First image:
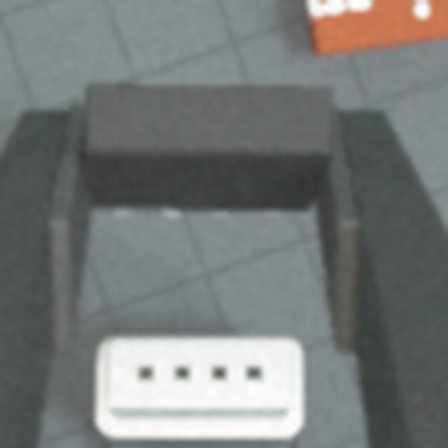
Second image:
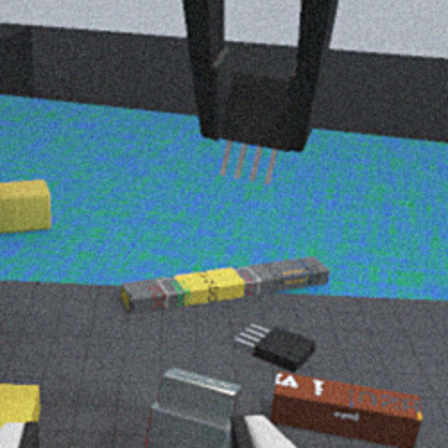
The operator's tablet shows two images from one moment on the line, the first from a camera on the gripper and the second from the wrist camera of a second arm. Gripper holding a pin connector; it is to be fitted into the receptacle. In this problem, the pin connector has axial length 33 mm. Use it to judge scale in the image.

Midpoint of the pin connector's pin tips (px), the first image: [195, 208]
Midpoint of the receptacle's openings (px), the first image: [199, 373]
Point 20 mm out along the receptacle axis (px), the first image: [199, 350]
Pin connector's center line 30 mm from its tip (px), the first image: [208, 128]
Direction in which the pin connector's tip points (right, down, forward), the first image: [-0.04, 0.28, 0.96]
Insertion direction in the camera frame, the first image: [0.00, 0.28, 0.96]
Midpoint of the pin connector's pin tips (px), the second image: [244, 179]
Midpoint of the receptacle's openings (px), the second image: [202, 379]
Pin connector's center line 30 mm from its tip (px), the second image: [266, 86]
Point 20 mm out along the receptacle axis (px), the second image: [213, 323]
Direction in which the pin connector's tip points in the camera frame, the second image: [-0.19, 0.96, 0.22]
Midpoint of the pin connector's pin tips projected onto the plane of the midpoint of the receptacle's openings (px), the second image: [207, 374]
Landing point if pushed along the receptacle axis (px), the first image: [197, 322]

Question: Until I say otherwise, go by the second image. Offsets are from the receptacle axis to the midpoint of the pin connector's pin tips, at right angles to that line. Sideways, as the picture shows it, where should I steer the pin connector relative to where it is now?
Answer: Further left

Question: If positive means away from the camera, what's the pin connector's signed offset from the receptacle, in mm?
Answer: +7.0 mm

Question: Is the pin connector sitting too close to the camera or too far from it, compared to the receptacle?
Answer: Too far

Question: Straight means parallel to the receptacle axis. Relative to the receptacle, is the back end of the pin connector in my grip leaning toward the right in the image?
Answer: Yes

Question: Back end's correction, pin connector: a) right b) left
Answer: b

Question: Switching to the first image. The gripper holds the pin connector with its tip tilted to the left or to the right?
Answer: The tip is tilted to the left.

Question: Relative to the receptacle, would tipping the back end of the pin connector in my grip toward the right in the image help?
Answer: No

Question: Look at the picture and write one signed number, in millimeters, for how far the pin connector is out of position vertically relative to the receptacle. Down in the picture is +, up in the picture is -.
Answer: -7.2 mm

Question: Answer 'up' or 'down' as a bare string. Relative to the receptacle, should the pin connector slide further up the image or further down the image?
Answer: down
